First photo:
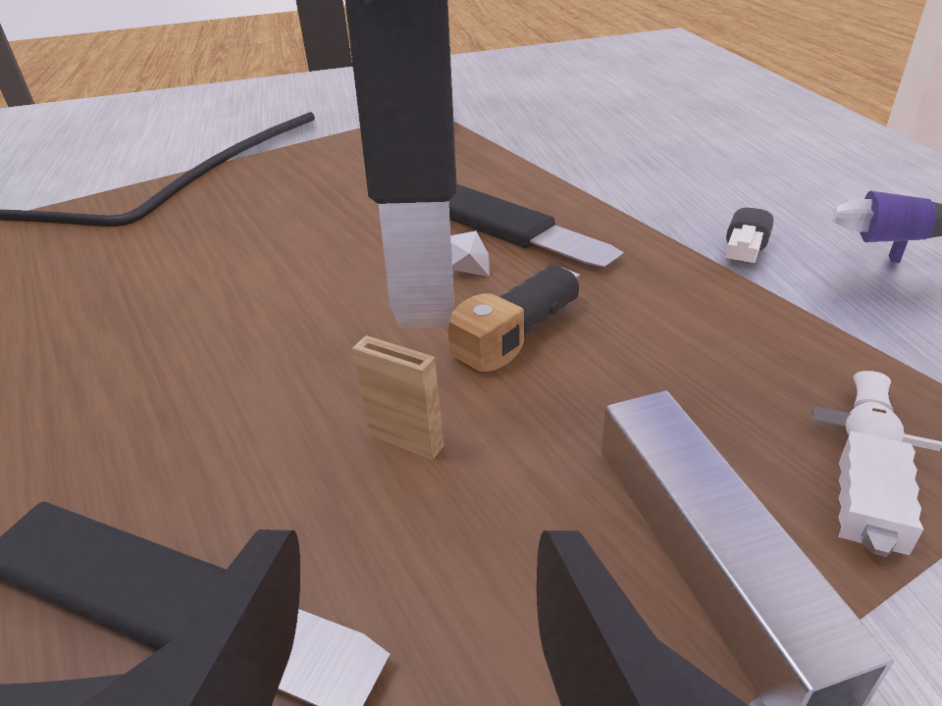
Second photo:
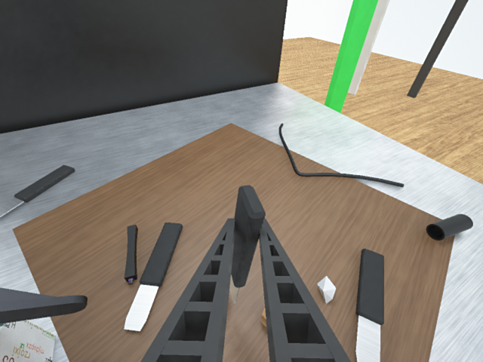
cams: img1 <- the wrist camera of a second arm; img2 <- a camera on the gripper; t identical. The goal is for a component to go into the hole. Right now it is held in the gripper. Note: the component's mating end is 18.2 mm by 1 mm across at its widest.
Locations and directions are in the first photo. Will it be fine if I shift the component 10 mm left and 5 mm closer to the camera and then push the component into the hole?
No. Tilt the component's rear end 5° closer to the camera, pivoting on its lower end. Turn it 29° clockwise, as seen from its rear end. Then make that move, and guide it straight in.

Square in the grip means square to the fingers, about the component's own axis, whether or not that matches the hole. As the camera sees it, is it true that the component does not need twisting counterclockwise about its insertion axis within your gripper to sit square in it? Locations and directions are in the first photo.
Yes

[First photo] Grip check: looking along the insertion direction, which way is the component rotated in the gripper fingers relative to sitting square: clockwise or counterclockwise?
Counterclockwise

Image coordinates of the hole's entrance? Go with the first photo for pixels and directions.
(392, 351)

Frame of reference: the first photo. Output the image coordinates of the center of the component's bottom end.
(424, 327)

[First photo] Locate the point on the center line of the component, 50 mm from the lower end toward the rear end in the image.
(409, 153)

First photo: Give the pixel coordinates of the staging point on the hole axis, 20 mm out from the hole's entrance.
(383, 291)

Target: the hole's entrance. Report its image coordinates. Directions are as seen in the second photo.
(221, 288)

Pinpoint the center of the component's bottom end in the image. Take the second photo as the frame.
(231, 295)

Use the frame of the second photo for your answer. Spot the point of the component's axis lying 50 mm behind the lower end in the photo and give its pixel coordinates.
(238, 264)

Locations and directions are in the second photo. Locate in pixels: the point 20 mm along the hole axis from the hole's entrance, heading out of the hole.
(220, 277)

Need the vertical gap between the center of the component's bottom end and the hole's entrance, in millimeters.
3 mm

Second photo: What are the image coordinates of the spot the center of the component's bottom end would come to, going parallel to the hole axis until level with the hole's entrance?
(231, 296)

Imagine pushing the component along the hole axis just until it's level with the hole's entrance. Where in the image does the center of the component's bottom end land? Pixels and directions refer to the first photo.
(425, 336)

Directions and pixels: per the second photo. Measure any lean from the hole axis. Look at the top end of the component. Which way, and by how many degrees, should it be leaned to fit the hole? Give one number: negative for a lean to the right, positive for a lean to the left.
+6°

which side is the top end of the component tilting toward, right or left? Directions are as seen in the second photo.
right
